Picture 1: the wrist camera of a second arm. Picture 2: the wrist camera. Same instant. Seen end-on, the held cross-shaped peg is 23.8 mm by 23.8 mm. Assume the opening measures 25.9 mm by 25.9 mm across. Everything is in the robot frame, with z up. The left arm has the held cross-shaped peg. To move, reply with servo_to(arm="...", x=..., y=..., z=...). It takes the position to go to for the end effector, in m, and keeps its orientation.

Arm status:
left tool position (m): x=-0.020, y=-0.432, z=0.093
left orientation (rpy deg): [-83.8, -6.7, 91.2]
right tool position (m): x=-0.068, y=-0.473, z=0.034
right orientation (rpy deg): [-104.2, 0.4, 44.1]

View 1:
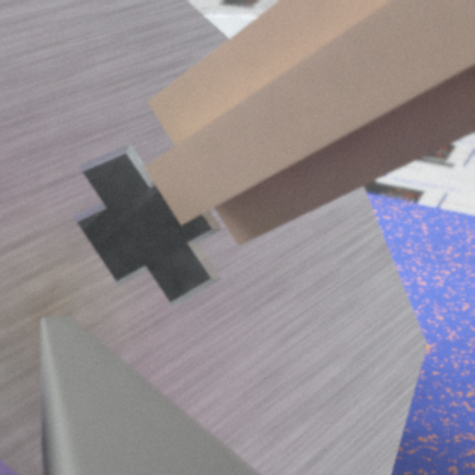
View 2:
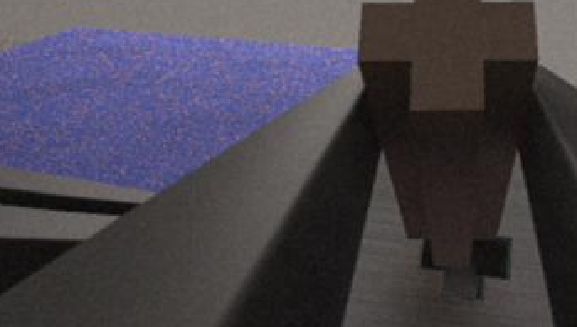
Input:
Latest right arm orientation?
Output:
[-104.2, 0.4, 44.1]
